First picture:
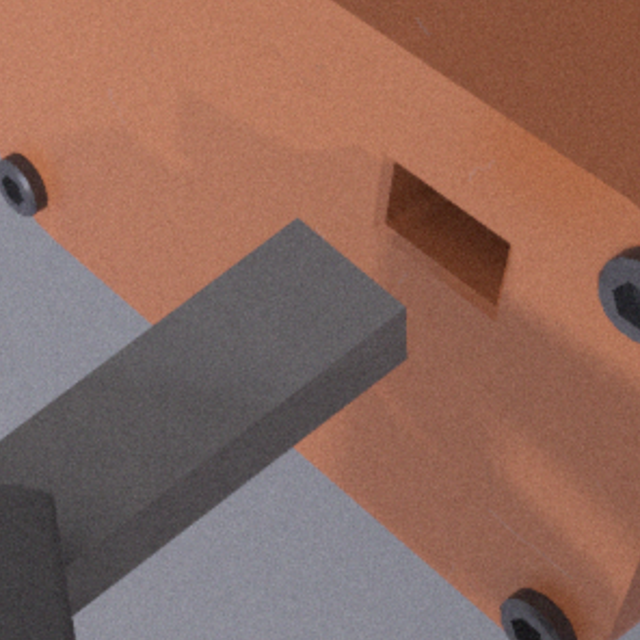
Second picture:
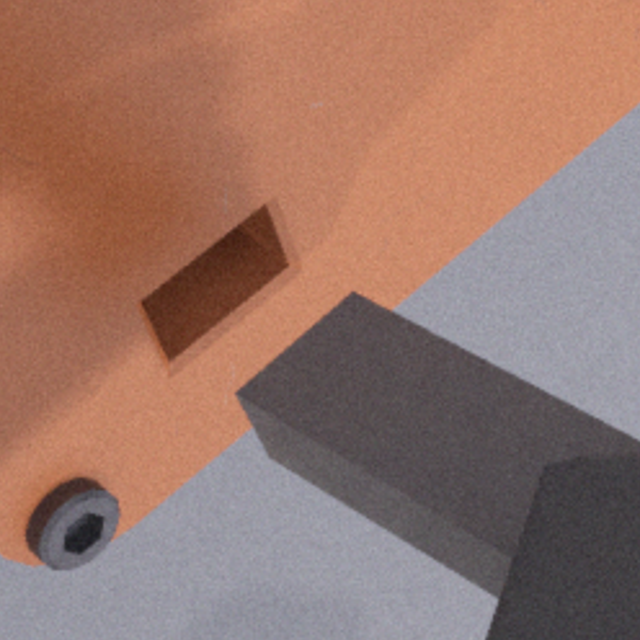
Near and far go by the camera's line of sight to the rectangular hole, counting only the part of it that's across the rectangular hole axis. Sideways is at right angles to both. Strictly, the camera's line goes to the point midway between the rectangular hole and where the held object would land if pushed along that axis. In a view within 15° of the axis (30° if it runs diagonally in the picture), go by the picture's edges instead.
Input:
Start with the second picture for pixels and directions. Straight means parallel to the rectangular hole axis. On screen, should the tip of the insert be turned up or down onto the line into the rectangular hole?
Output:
up
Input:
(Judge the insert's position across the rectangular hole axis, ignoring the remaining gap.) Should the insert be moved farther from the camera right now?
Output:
No
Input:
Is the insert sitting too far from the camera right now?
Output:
Yes
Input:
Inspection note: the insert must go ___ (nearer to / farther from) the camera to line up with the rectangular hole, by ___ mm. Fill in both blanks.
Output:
Nearer to, 1.4 mm
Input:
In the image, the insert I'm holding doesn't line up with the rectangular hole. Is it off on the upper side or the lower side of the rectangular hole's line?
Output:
lower
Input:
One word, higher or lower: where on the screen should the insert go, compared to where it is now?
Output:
higher
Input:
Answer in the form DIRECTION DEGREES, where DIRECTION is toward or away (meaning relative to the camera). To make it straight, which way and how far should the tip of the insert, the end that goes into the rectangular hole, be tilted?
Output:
toward 9
